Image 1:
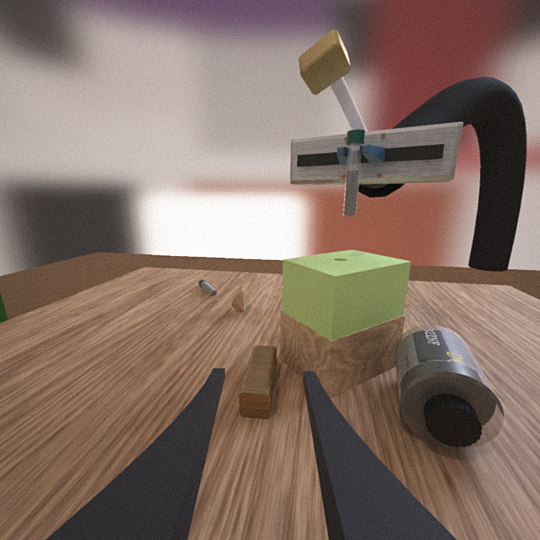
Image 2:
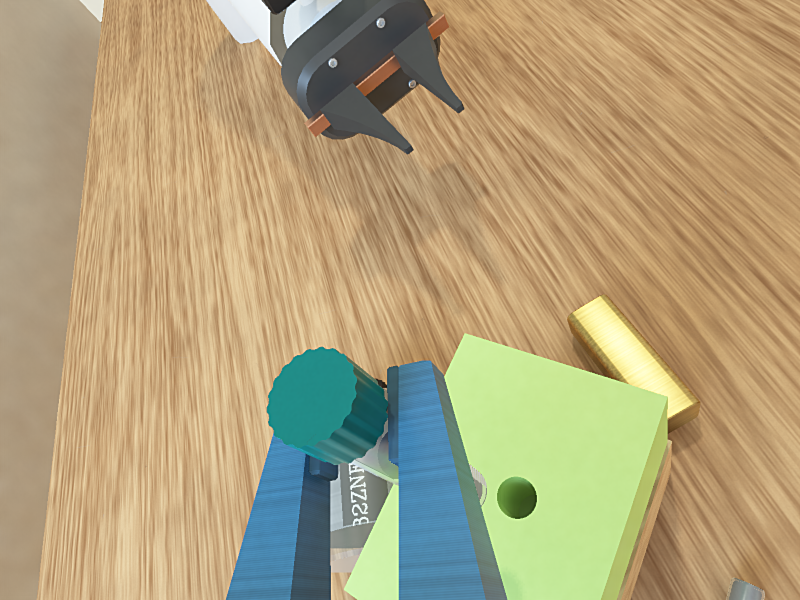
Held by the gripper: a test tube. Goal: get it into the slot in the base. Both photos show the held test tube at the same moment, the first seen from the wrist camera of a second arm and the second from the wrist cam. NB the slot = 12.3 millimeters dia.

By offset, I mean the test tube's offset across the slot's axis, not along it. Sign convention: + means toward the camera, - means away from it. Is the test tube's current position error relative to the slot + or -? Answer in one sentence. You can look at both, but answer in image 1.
The error is -.
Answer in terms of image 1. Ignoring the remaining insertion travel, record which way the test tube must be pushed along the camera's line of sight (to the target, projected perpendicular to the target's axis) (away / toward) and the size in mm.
Toward, 3.7 mm
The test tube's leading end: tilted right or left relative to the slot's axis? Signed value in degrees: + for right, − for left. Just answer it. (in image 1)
0
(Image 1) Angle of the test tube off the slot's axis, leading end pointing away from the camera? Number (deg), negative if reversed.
0
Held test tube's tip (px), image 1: [349, 216]
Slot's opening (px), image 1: [340, 259]
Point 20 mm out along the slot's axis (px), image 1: [342, 238]
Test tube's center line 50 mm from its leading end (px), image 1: [354, 156]
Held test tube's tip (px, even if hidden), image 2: [465, 490]
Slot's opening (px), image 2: [516, 497]
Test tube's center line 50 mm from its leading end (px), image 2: [374, 434]
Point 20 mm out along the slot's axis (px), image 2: [500, 484]
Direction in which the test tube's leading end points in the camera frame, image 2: [0.40, 0.47, 0.79]
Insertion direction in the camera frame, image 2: [0.40, 0.47, 0.79]
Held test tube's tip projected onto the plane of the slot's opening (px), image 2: [505, 515]
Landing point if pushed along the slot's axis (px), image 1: [346, 259]
